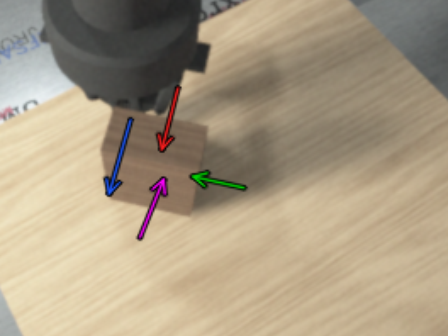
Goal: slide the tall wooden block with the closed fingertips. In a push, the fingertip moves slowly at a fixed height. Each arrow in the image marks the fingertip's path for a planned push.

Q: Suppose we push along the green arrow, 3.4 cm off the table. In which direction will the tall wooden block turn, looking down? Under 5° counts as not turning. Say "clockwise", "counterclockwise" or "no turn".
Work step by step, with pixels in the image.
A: The push goes from [244, 187] to [193, 176].
In the image, it goes mostly left.
The center of mass is at [154, 165].
The push's line passes through the center of mass.
Pushing left, through the center of mass, slides it with almost no turn.
Answer: no turn
